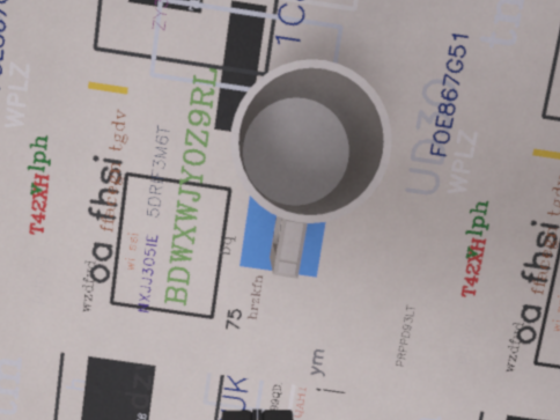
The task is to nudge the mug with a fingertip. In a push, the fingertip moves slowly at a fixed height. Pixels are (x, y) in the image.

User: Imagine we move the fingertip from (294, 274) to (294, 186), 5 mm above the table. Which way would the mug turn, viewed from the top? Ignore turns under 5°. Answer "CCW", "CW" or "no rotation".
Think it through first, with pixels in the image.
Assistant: In the image, it goes mostly up.
The center of mass is at (299, 161). Projected to the push's height, it's at (294, 162).
The push's line passes through the center of mass.
Pushing up, through the center of mass, slides it with almost no turn.
Answer: no rotation
